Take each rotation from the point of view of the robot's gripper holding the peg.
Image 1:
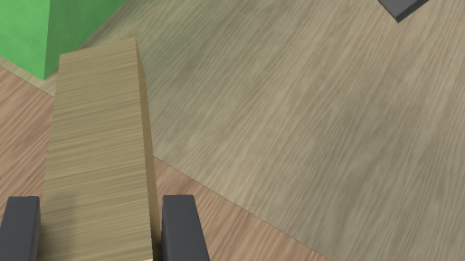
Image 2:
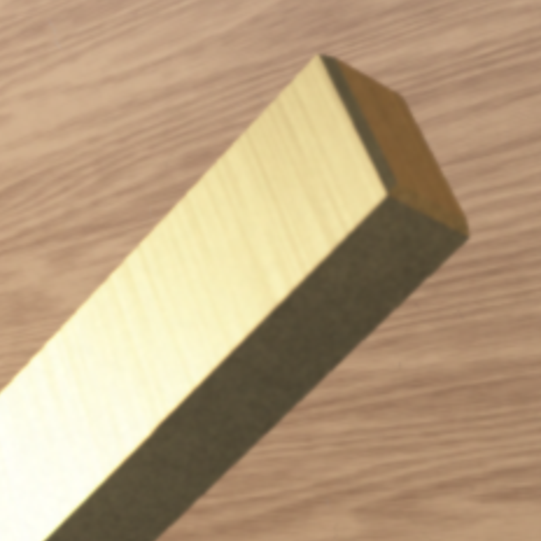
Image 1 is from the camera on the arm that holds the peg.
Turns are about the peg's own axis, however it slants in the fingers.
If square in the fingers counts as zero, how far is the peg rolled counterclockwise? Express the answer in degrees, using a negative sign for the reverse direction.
14
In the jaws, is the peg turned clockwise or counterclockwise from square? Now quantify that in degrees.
Counterclockwise, 14°
